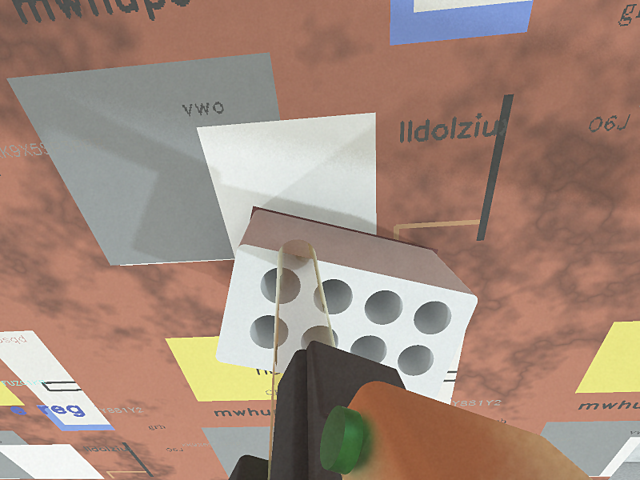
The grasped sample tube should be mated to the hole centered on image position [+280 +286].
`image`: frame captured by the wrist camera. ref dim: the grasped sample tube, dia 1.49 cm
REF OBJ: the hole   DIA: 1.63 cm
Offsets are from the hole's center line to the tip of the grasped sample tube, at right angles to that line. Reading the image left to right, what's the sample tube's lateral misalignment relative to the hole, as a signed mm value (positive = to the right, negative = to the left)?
+5.5 mm

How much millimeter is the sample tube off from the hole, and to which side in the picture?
5.5 mm to the right

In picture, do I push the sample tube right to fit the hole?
No

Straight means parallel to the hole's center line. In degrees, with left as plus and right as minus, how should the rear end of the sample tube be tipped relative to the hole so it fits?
+2°

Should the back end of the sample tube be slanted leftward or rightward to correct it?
It should be slanted leftward.

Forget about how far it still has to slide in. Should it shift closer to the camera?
No
